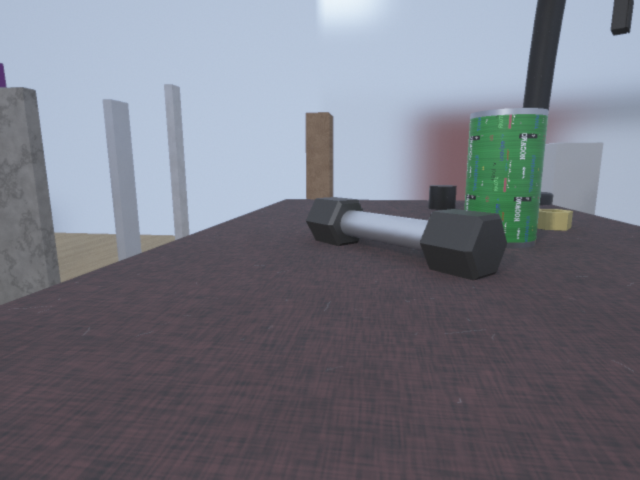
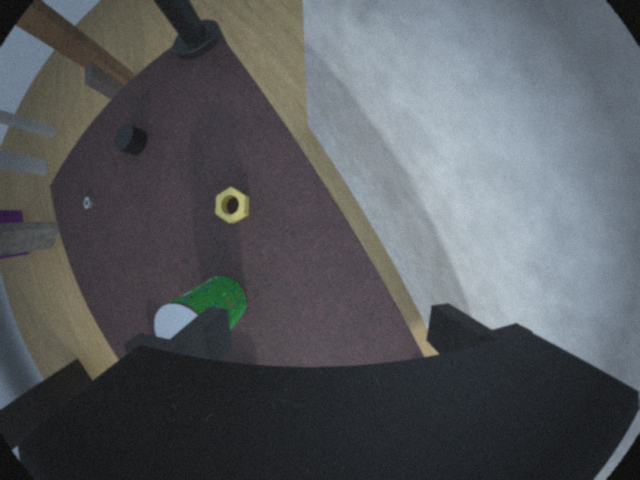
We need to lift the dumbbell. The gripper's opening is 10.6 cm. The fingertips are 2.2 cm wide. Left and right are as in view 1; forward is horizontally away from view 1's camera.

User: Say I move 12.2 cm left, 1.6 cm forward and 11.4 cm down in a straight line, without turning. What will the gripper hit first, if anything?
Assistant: The can
